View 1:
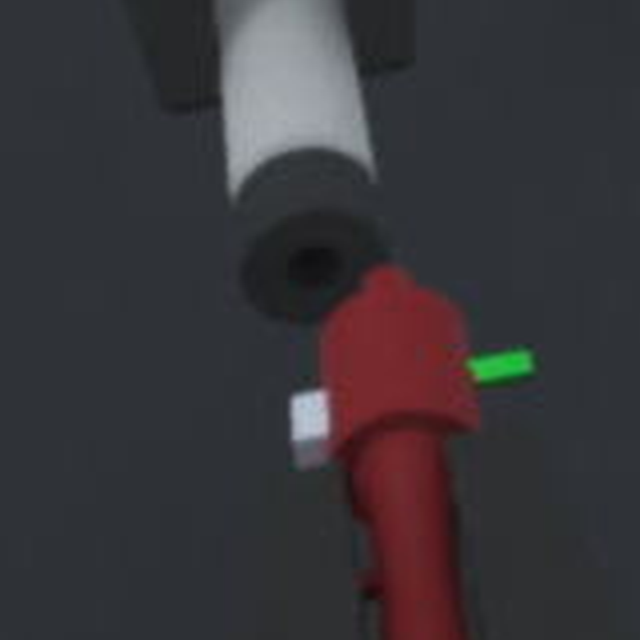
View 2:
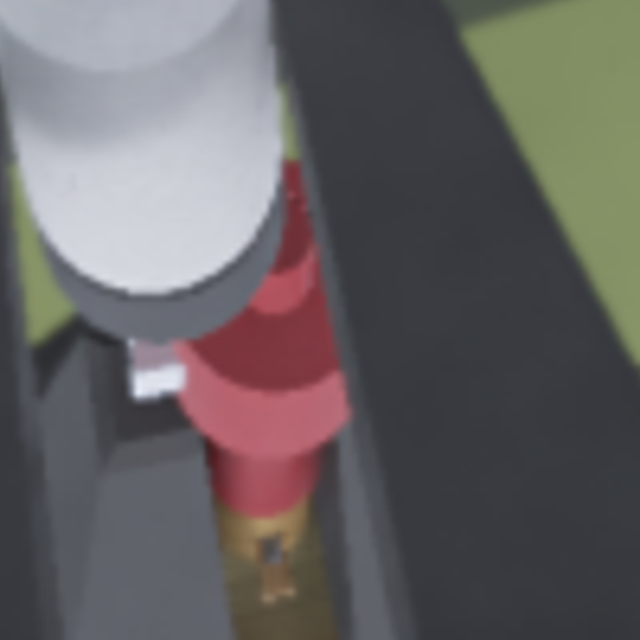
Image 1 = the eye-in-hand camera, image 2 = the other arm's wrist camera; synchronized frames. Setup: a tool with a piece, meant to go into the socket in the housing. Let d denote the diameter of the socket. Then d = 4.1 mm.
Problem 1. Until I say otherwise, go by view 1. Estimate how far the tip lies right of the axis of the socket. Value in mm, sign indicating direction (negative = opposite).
5

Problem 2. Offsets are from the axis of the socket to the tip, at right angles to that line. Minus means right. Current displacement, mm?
-5 mm

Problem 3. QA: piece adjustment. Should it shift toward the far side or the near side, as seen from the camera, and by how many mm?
Far side, 1 mm

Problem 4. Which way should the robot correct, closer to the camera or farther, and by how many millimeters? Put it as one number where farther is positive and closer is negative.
+1 mm

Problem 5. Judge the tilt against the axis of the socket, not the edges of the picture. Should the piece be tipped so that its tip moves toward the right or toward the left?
Its tip should move toward the left.

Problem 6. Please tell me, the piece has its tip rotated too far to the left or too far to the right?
Too far to the right.
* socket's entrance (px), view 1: x=313, y=268
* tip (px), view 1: x=386, y=284
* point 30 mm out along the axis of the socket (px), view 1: x=359, y=614
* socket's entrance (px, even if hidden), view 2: x=160, y=208
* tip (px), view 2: x=275, y=233
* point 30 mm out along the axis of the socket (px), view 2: x=189, y=391
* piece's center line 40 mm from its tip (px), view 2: x=259, y=467
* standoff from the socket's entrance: 4 mm
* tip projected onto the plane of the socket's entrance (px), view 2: x=273, y=205
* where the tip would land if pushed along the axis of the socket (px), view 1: x=379, y=245

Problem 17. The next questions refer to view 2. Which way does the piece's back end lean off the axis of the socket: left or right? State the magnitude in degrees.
left, 3 degrees

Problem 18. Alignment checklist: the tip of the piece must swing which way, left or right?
left
